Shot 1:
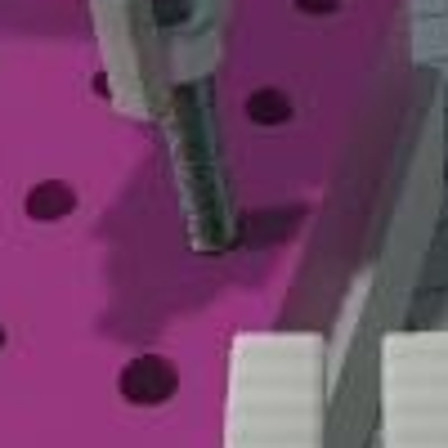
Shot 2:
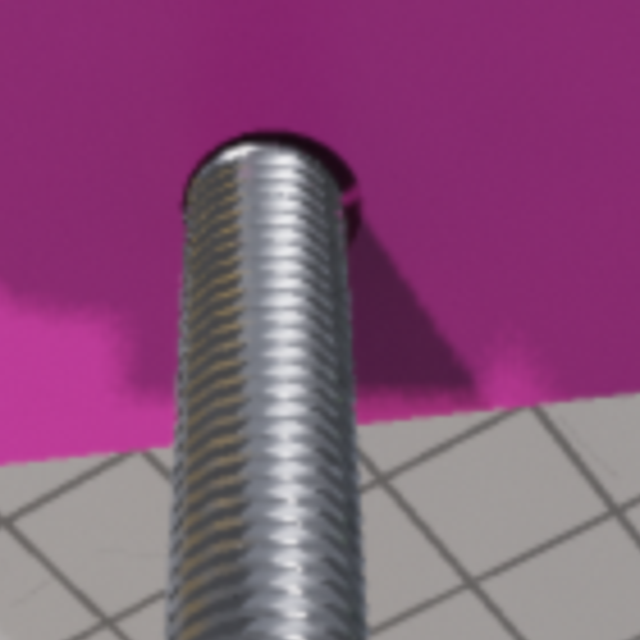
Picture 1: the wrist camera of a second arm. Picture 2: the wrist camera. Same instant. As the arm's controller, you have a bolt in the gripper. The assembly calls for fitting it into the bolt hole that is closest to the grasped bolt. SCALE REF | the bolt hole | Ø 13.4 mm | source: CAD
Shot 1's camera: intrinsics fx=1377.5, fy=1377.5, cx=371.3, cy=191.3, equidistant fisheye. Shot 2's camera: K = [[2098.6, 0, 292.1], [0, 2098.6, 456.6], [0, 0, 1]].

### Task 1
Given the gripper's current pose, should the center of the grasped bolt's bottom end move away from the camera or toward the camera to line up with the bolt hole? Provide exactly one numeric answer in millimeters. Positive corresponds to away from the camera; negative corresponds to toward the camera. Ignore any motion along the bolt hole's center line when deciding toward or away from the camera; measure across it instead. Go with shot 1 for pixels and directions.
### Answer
0.4
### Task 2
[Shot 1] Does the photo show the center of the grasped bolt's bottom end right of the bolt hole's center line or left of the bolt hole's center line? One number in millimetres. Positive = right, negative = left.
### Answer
-0.4
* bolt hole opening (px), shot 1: (214, 232)
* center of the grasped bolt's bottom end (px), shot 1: (212, 233)
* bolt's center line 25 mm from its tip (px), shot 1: (198, 158)
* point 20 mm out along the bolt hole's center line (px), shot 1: (202, 172)
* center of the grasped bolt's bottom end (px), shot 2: (264, 209)
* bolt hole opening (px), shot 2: (272, 208)
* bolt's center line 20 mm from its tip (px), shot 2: (265, 372)
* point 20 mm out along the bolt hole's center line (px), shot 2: (273, 372)
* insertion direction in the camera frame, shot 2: [-0.01, -0.63, 0.77]
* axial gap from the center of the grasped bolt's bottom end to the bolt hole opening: 0.1 mm
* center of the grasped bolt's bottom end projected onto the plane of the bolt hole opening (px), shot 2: (264, 208)
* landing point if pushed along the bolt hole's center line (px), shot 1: (212, 233)
